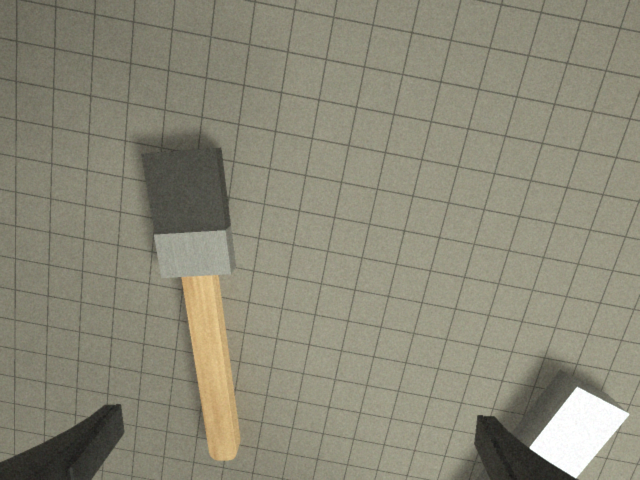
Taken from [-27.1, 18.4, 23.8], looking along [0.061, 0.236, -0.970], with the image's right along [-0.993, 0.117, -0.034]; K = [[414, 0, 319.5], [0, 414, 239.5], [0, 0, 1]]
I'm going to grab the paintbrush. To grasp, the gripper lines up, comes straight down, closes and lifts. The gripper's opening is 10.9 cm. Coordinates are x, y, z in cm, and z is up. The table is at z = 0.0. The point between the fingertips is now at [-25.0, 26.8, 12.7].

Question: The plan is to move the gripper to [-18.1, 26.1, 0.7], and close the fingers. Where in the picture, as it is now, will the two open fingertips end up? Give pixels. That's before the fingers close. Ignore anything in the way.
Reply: [109, 285] and [290, 289]

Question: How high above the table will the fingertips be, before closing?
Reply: 0.7 cm

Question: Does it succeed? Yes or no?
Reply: Yes

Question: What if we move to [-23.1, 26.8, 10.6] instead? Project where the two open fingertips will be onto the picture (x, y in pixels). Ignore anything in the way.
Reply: [102, 384] and [402, 392]

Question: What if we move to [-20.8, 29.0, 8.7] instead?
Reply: [87, 407] and [343, 415]
